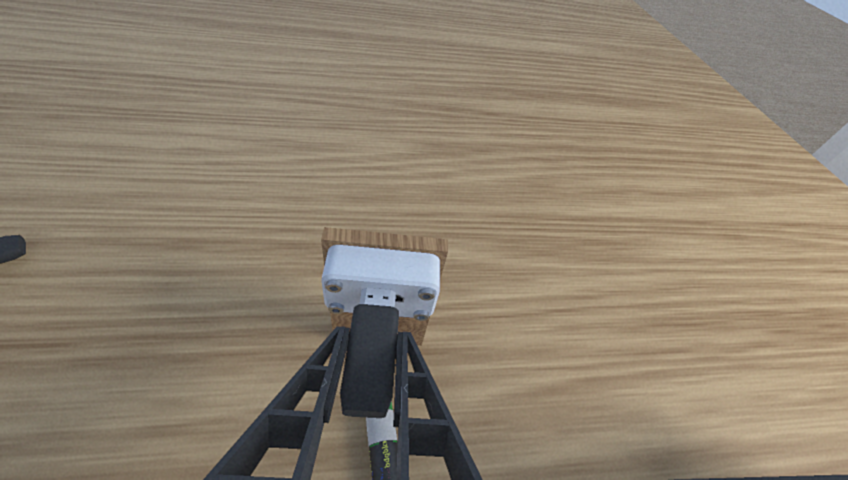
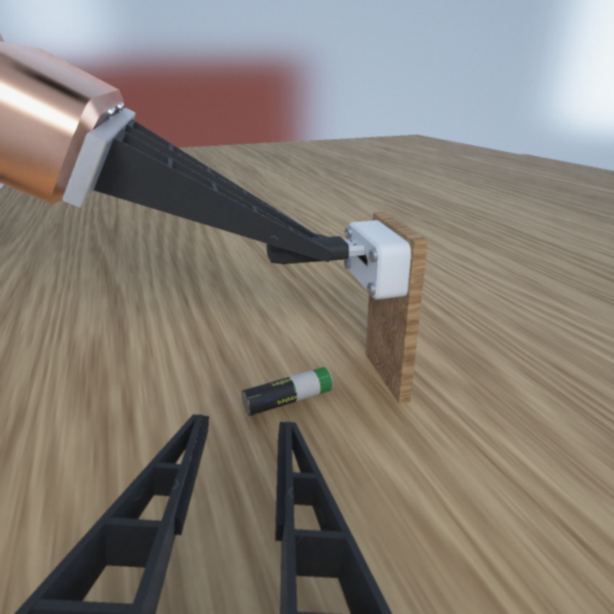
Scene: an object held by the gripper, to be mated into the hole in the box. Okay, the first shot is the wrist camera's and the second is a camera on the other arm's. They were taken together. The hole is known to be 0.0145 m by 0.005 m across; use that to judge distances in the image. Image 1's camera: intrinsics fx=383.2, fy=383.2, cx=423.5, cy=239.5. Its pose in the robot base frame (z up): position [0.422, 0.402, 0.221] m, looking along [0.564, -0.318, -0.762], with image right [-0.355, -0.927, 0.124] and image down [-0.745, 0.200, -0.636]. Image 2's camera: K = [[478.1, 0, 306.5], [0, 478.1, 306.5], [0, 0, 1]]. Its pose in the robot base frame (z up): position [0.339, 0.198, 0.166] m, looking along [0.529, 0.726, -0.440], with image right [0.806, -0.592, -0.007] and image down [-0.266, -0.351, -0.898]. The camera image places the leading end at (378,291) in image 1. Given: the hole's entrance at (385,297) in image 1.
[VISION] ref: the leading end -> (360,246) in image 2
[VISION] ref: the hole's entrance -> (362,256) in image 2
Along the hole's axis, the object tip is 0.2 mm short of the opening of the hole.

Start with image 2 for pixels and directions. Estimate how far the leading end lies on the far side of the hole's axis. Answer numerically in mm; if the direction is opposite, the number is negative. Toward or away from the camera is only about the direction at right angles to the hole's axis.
1.3
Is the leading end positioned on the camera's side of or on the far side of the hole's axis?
Far side
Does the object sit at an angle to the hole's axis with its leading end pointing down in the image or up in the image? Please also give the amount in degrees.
Down, 1°
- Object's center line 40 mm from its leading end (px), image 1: (367,389)
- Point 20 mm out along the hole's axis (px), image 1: (381,341)
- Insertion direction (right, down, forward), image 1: [0.02, -0.77, 0.64]
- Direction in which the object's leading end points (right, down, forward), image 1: [0.02, -0.75, 0.66]
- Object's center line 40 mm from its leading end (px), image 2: (285,251)
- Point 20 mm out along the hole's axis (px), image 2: (325,260)
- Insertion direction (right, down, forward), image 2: [0.97, -0.11, 0.21]
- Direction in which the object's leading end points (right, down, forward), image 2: [0.97, -0.10, 0.22]
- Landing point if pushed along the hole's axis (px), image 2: (360,246)
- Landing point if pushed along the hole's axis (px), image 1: (378,290)
